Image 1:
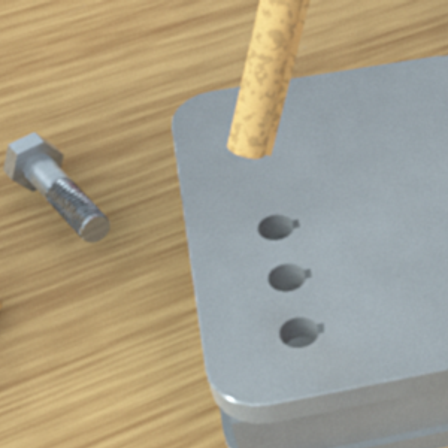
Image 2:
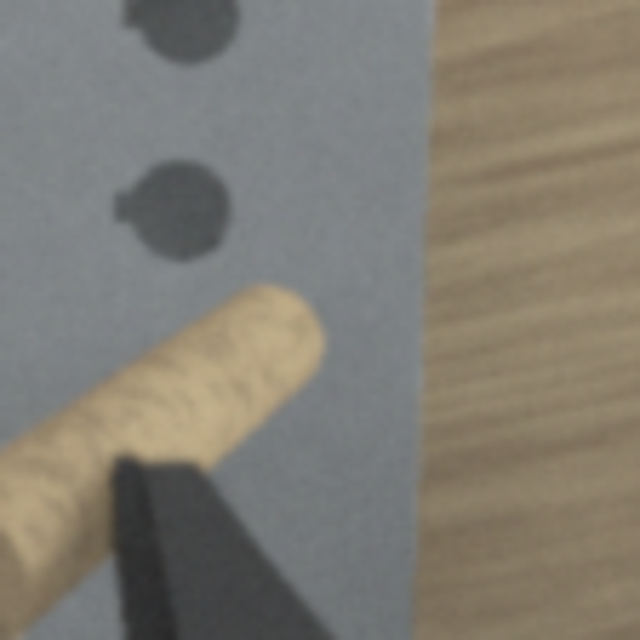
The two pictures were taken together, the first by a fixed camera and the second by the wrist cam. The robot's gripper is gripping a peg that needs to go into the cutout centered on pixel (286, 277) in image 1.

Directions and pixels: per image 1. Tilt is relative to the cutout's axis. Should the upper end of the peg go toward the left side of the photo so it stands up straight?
Yes

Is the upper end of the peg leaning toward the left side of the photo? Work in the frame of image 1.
No

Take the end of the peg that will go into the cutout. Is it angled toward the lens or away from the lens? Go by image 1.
Toward the lens

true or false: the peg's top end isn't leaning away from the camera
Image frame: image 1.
false

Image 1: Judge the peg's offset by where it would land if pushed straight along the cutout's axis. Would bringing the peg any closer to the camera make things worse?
No

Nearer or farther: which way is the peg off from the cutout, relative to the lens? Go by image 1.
Farther

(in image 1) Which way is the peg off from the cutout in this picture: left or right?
left
